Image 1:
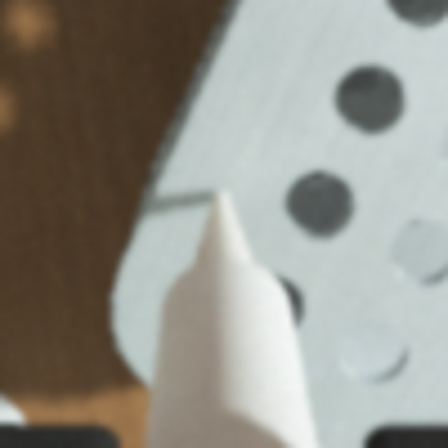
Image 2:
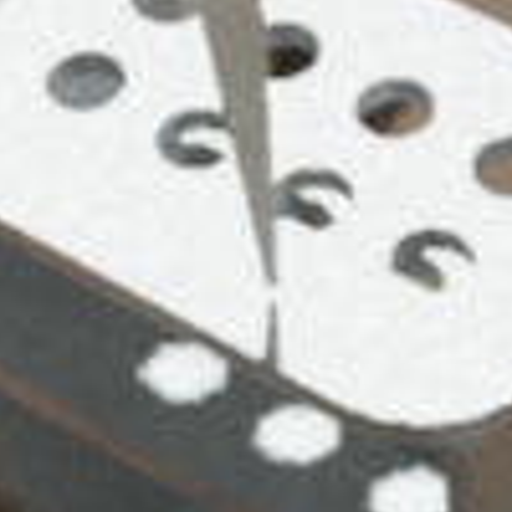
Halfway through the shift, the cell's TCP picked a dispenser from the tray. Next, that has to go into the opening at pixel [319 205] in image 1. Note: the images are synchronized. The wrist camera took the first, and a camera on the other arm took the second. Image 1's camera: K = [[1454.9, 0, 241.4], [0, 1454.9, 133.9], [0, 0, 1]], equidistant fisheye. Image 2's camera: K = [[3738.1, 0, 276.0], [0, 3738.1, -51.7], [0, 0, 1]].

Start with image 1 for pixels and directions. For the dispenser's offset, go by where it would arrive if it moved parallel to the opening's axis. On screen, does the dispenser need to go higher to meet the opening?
No
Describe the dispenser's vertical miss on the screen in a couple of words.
Too far up
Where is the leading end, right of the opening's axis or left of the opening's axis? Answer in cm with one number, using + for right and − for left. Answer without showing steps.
-1.12
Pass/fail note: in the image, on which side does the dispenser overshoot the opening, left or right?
Left
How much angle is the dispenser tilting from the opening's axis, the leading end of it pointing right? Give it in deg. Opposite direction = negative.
-2
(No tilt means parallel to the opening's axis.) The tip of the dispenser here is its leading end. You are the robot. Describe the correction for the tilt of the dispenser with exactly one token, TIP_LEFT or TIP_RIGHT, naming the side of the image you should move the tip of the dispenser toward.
TIP_RIGHT
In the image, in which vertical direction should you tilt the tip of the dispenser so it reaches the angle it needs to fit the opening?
Up
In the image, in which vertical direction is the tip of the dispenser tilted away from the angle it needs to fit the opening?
Down
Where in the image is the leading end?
(219, 197)
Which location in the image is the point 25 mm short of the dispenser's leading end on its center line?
(221, 249)
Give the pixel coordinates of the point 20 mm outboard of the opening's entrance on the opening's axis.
(327, 255)
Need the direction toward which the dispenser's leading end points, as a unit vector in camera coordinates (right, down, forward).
[-0.02, -0.16, 0.99]
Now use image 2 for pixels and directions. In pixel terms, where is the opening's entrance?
(312, 198)
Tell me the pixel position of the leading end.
(272, 283)
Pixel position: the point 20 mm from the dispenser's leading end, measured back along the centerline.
(249, 131)
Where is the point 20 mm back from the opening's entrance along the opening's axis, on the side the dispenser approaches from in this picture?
(299, 52)
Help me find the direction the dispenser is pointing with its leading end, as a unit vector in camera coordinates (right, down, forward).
[0.10, 0.72, 0.69]
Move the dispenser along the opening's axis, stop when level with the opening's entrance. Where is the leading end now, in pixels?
(273, 291)
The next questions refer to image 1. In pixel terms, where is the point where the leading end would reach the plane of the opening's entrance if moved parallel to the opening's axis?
(220, 194)
